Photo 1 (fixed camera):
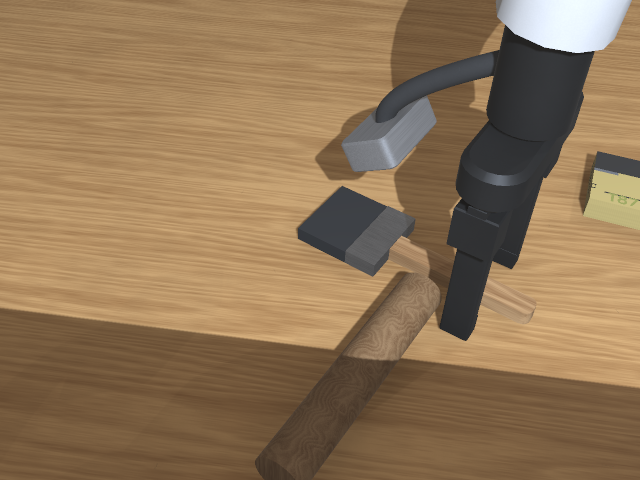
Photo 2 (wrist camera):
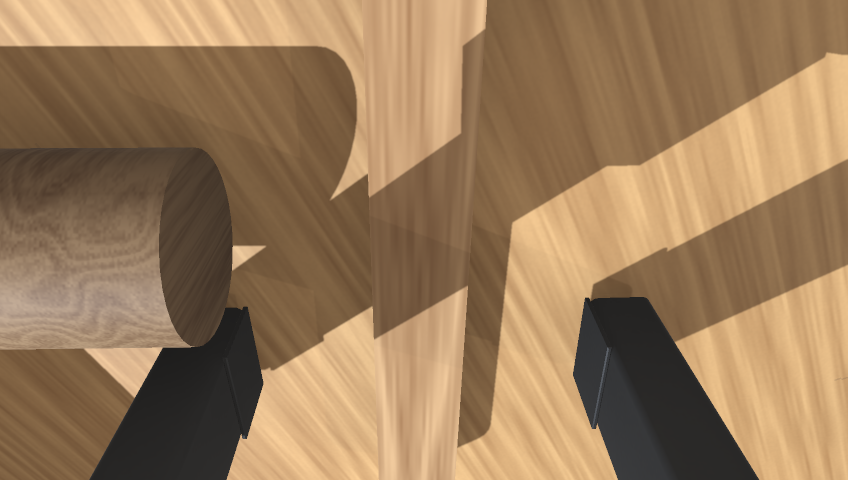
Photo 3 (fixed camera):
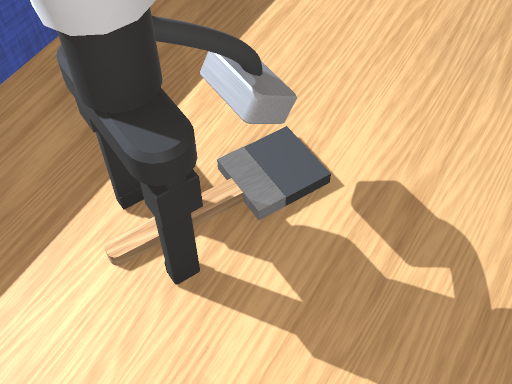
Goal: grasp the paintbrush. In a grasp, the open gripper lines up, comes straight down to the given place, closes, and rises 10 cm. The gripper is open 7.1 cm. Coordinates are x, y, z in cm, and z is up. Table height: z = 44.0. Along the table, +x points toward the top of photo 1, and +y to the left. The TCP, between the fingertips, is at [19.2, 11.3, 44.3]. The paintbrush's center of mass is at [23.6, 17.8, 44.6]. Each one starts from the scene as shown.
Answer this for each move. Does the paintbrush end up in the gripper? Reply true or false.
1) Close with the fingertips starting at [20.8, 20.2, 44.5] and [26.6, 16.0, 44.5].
true
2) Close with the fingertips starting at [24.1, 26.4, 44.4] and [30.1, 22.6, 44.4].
false
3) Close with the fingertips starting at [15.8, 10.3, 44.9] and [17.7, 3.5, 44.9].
false
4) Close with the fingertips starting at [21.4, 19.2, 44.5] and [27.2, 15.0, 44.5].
false
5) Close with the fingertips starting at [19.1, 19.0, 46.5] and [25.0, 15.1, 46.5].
false
